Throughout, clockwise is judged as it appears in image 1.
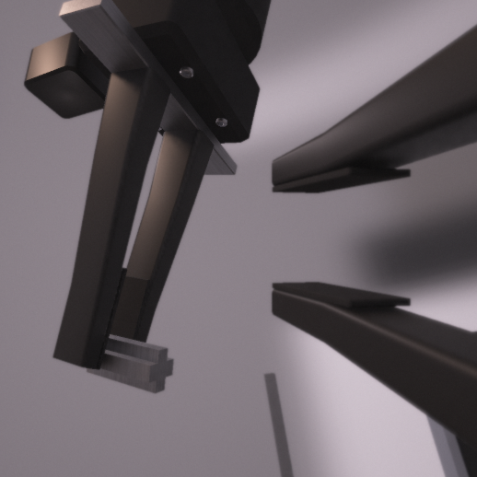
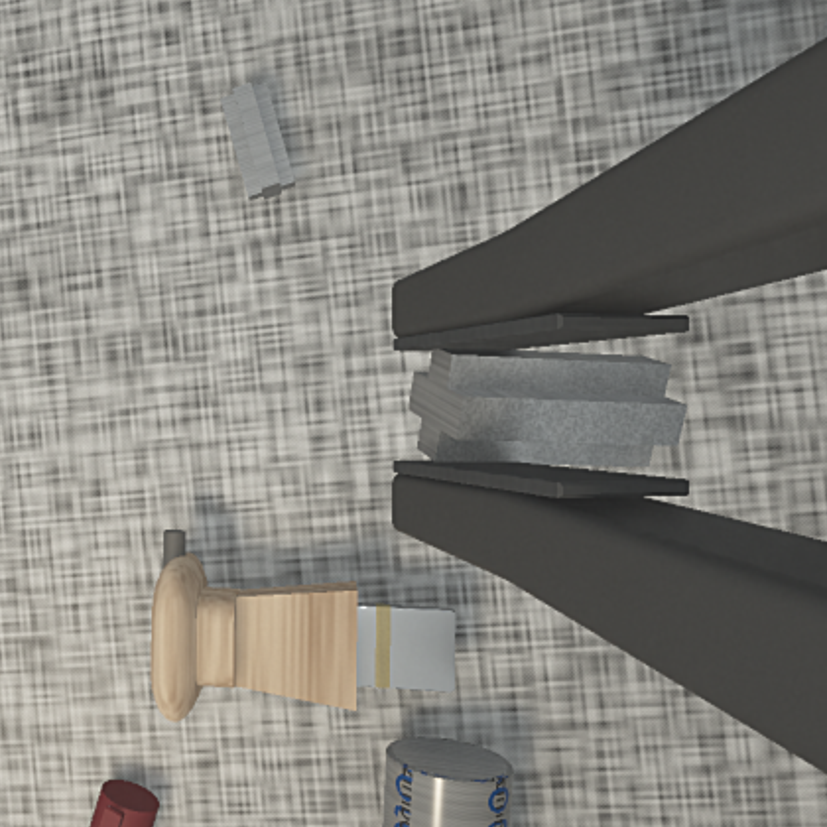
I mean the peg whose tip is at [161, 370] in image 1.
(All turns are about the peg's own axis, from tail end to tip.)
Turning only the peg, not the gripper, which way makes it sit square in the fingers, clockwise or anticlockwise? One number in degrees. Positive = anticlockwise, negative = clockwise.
-15

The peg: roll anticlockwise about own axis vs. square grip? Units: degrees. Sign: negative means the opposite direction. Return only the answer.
15

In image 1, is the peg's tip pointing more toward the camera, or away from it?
toward

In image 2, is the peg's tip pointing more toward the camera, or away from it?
away
